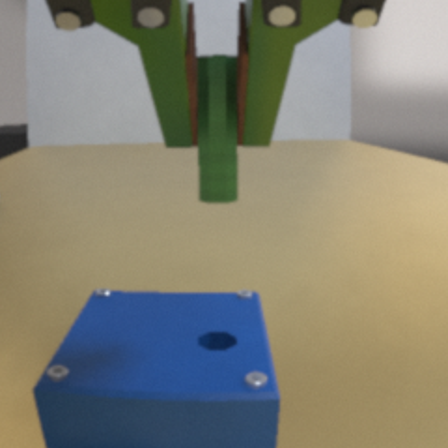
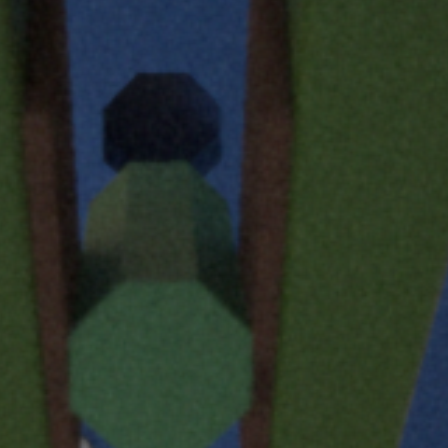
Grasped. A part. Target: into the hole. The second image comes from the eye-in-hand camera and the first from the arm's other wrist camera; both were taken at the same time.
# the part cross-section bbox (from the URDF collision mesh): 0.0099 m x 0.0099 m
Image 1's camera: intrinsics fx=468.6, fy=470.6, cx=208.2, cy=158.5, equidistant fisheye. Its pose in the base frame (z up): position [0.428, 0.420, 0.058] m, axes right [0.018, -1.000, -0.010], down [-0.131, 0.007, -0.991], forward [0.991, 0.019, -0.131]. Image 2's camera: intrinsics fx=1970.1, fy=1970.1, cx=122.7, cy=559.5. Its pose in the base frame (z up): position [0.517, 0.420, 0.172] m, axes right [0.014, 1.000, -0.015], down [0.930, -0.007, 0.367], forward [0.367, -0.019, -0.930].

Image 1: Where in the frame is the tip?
(218, 199)

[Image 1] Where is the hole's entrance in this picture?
(217, 340)

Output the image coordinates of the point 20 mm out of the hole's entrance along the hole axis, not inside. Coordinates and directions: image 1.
(217, 276)

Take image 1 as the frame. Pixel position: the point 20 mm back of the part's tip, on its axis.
(217, 121)

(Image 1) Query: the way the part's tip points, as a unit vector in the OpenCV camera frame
[0.01, 0.99, 0.13]

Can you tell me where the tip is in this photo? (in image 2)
(158, 231)

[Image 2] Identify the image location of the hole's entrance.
(162, 134)

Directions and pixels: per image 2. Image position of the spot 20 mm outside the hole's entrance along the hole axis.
(163, 175)

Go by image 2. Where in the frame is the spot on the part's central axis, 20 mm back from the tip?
(159, 298)

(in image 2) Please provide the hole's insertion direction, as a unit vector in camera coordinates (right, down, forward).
[0.02, -0.37, 0.93]

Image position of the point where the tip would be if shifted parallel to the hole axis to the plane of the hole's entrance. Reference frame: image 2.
(158, 134)

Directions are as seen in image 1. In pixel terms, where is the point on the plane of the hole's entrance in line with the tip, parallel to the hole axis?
(218, 340)

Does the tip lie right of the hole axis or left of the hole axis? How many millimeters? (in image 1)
0.4 mm right
